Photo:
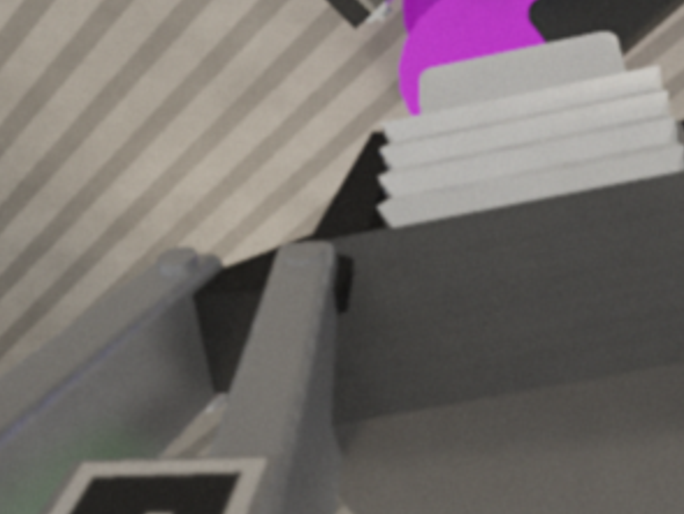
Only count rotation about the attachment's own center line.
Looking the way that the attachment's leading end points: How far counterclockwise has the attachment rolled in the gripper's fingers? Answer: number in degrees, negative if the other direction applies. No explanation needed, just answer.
9
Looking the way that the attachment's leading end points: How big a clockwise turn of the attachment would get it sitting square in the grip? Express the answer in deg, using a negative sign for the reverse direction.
9
